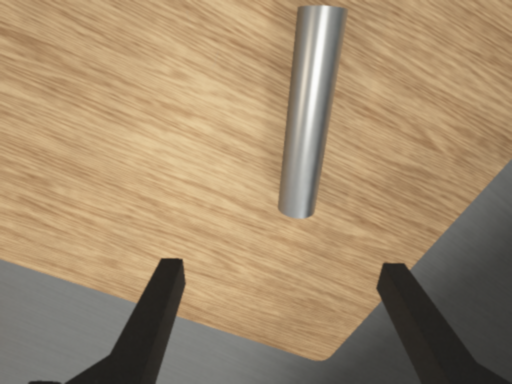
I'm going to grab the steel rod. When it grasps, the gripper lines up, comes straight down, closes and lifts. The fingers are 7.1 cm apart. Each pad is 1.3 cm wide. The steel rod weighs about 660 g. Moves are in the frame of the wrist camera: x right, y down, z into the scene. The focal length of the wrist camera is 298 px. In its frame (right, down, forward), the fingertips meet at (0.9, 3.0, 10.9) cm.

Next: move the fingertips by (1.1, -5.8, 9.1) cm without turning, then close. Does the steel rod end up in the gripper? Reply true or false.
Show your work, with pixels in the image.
Open fingertips: (233, 149) and (339, 151)
Their height above the table: 2.2 cm
Way in: clear.
The fingers overlap it by 0.6 cm from their tips.
They meet a corner or a slope.
That's too steep for friction to hold.
Answer: false
